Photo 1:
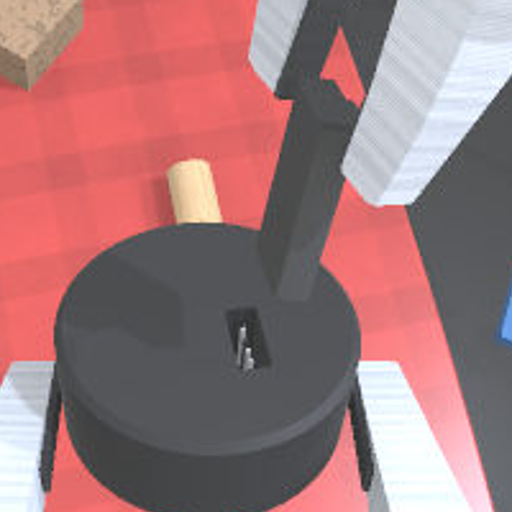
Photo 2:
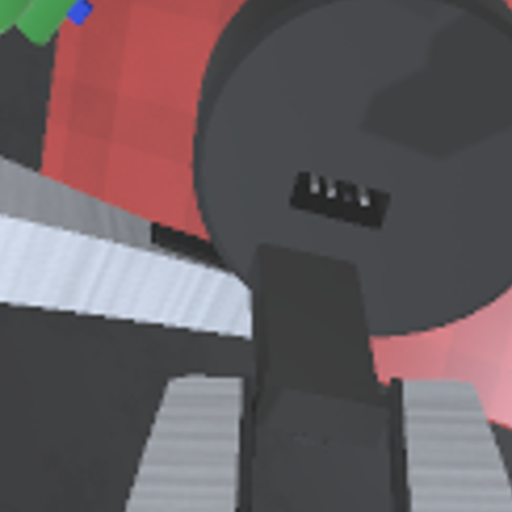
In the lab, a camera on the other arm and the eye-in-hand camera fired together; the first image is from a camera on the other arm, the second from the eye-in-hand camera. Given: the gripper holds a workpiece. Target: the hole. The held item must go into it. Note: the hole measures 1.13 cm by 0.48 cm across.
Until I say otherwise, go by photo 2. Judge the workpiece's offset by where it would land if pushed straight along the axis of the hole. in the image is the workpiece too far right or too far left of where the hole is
too far left
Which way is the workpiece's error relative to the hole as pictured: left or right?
Left
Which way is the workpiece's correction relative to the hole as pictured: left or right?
Right
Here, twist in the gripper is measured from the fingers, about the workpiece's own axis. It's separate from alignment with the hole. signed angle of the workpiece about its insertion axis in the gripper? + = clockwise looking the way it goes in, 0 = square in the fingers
+17°
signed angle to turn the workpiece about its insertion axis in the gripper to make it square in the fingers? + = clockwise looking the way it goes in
-17°
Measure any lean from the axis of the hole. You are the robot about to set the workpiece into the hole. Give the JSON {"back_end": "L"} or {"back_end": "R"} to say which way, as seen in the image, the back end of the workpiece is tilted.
{"back_end": "R"}
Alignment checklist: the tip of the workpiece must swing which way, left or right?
right
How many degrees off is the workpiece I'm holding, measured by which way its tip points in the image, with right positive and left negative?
-2°
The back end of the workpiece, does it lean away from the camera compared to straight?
Yes
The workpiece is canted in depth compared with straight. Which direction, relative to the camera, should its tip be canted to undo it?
Away from the camera
